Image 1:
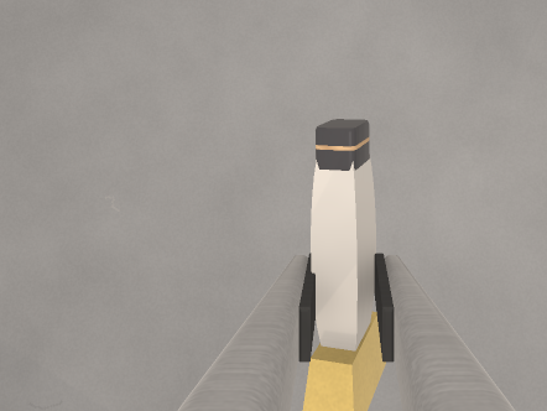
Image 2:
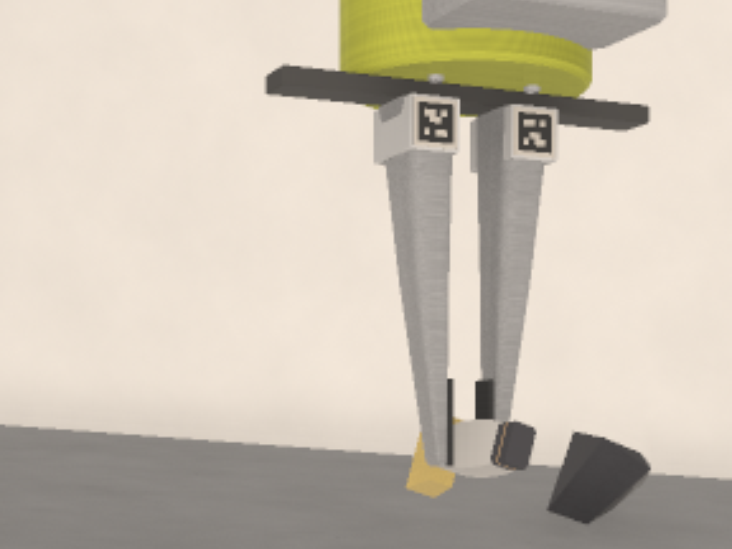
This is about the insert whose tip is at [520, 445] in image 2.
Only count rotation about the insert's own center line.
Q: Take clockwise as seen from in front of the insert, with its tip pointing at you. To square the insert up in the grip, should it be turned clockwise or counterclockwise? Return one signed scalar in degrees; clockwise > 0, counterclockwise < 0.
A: -16.7

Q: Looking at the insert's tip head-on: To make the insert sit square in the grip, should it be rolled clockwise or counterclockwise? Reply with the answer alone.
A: counterclockwise

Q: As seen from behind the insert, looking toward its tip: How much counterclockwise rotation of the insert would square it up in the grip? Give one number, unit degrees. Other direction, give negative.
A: -16.7
